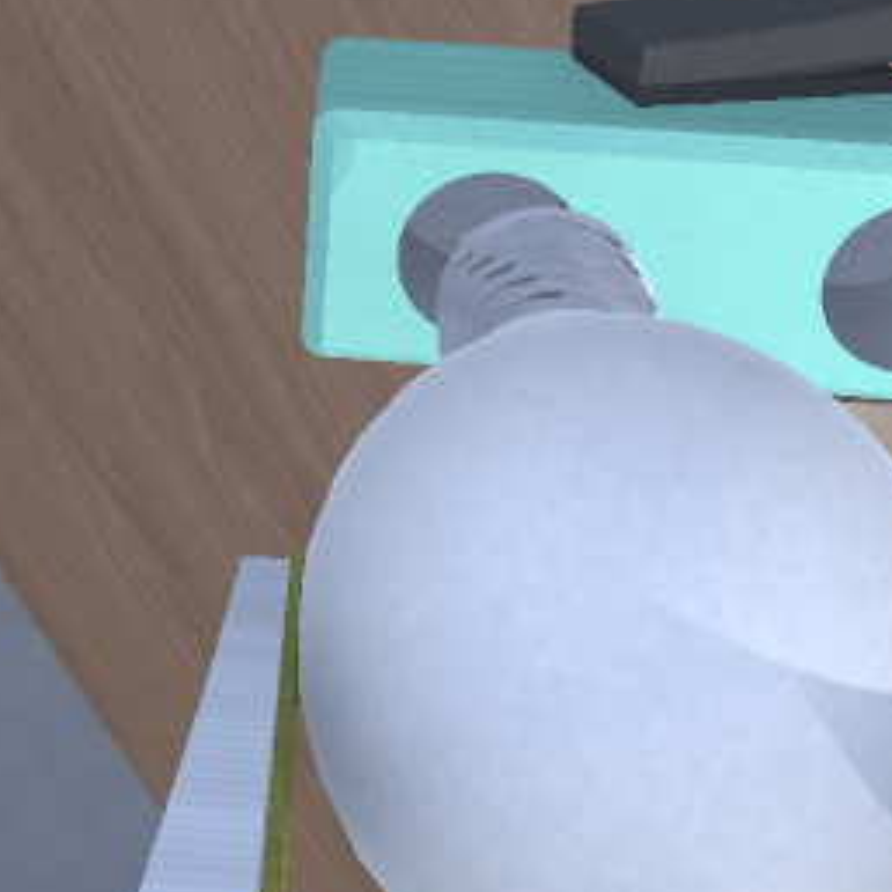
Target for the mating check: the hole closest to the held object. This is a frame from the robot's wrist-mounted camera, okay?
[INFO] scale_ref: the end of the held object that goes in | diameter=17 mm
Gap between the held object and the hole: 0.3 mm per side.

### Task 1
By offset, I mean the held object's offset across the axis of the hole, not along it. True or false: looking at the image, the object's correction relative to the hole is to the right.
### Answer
False
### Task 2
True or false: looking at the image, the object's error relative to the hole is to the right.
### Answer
True
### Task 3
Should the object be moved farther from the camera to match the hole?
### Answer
Yes
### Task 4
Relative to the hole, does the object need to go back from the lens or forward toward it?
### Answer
Back from the lens, 5 mm.
